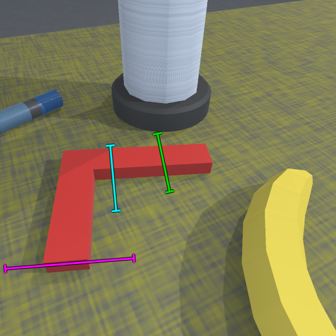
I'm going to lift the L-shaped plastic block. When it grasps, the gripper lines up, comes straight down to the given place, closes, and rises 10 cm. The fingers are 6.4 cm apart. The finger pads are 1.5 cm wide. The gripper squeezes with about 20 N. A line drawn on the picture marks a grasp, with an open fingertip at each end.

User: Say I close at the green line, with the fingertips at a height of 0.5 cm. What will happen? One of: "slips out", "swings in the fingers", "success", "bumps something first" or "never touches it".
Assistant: success
